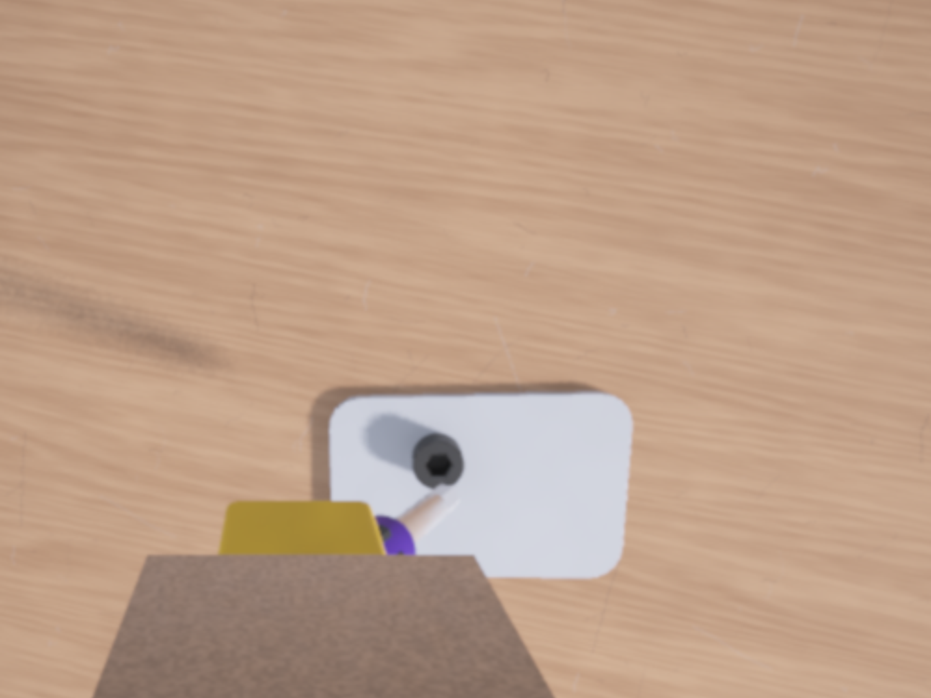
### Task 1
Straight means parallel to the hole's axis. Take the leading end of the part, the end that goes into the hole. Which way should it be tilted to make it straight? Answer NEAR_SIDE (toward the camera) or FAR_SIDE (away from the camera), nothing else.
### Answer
NEAR_SIDE
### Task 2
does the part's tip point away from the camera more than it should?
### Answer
yes
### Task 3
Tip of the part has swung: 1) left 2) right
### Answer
2
